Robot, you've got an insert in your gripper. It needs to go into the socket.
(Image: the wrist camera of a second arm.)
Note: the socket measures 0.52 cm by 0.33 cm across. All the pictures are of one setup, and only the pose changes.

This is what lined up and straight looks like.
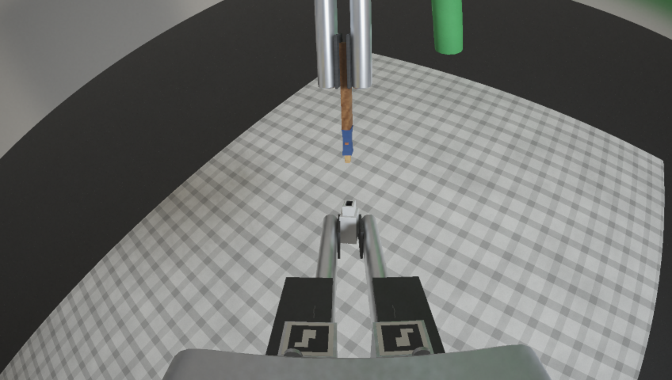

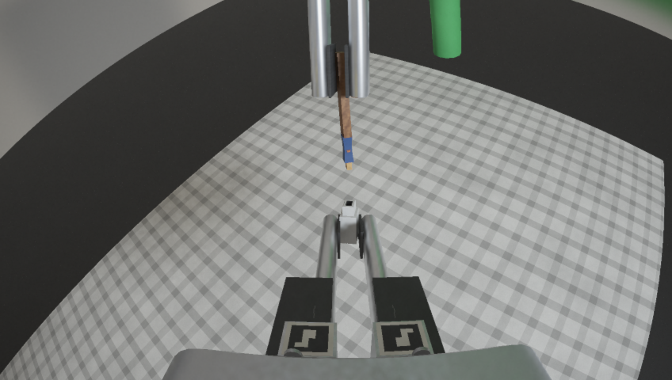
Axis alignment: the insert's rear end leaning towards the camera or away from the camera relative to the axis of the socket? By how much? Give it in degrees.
Away, 1°
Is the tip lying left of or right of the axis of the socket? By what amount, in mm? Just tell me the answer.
Right, 0.3 mm
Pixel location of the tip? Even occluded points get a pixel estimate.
(348, 168)
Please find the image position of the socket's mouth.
(349, 203)
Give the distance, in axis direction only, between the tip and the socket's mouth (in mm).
20.4 mm

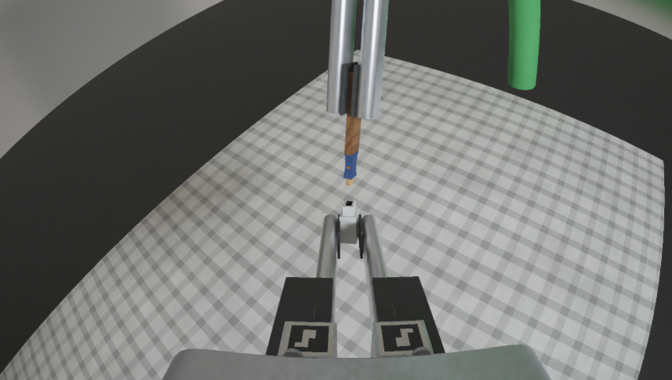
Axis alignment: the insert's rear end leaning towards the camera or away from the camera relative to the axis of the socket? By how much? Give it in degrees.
Away, 1°
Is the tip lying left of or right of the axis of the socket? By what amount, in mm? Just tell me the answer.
Right, 0.4 mm
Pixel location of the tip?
(349, 184)
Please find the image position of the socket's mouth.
(349, 203)
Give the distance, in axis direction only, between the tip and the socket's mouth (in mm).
10.9 mm
